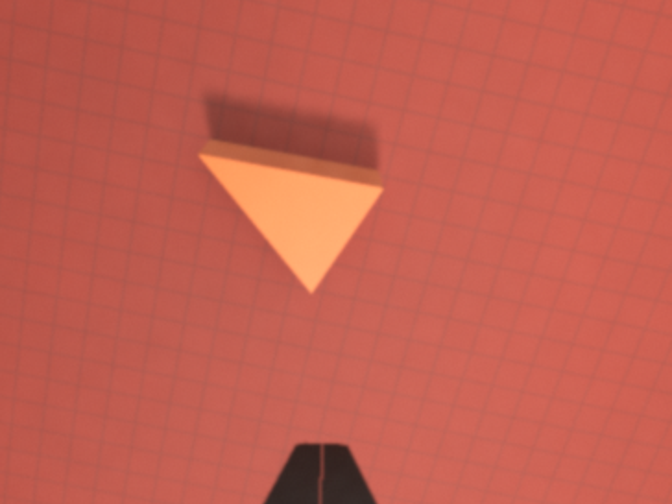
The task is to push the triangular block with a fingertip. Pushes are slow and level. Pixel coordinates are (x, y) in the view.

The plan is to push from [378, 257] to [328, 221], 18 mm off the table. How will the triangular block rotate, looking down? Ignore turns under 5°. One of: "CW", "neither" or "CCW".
neither

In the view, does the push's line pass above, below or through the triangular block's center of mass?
Through it

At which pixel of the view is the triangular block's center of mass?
[299, 203]

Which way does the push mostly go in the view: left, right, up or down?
left
